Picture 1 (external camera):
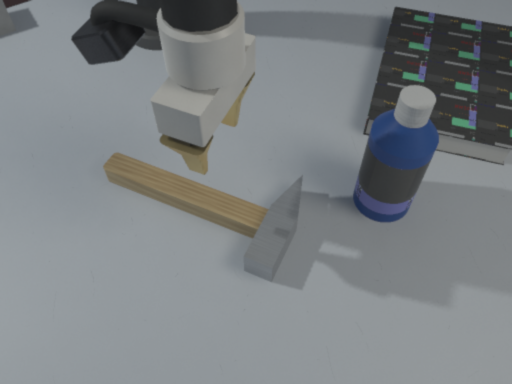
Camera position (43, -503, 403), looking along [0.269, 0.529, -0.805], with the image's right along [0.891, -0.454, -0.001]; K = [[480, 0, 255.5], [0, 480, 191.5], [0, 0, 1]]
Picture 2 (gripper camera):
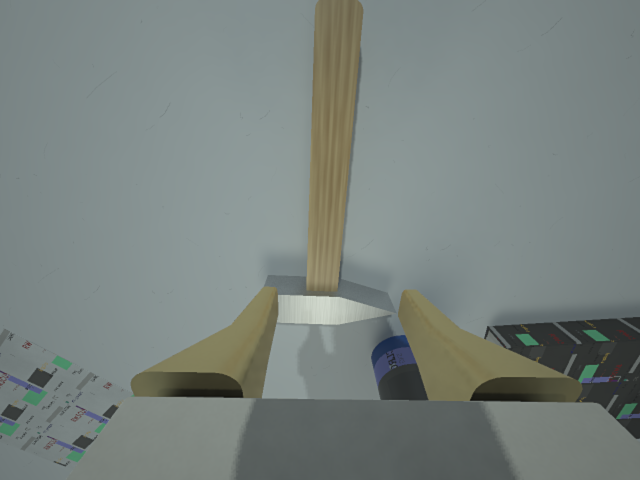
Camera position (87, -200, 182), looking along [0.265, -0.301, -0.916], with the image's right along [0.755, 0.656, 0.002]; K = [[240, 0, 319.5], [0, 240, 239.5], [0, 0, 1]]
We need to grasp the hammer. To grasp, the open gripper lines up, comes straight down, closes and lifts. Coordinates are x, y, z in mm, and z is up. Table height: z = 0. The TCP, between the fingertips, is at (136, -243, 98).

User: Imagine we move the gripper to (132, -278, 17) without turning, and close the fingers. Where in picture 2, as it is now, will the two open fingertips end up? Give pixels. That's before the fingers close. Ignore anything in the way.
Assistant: (264, 259) and (331, 260)

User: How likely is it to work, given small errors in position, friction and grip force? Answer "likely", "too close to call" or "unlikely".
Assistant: unlikely

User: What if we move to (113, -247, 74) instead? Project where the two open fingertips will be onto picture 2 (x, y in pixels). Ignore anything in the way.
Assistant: (246, 249) and (350, 251)

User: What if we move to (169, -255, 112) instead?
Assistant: (318, 379) and (440, 380)

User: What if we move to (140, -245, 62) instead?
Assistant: (293, 266) and (383, 268)

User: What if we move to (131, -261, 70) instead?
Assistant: (259, 282) and (354, 284)

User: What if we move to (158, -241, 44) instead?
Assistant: (320, 263) and (399, 265)

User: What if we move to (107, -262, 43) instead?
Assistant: (237, 238) and (319, 240)

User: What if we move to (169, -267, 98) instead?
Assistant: (303, 365) and (408, 367)

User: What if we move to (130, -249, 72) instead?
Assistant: (271, 270) and (369, 272)
